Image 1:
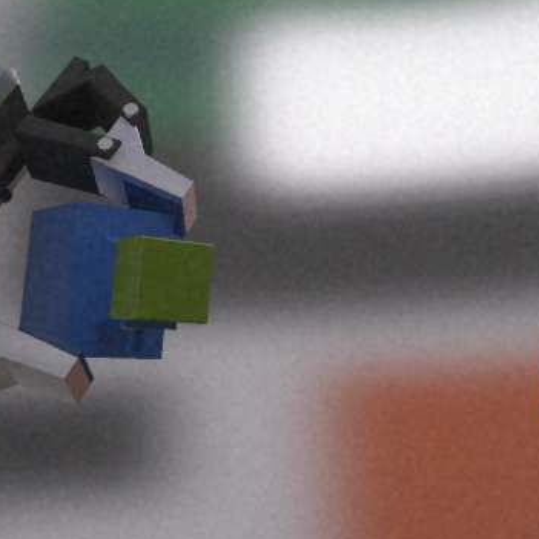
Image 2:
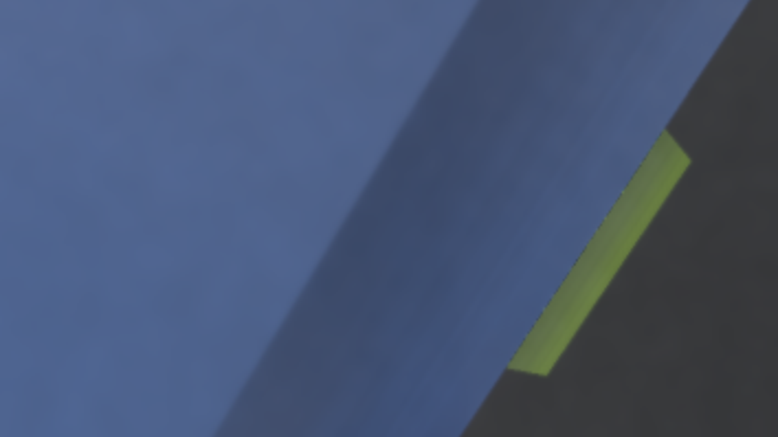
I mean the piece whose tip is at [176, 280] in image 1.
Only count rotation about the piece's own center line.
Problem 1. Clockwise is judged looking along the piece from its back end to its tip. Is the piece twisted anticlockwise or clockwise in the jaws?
Clockwise

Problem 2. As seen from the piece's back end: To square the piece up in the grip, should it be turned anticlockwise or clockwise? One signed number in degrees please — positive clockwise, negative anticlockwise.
-31

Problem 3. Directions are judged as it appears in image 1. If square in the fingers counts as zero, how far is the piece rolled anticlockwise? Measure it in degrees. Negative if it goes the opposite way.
31
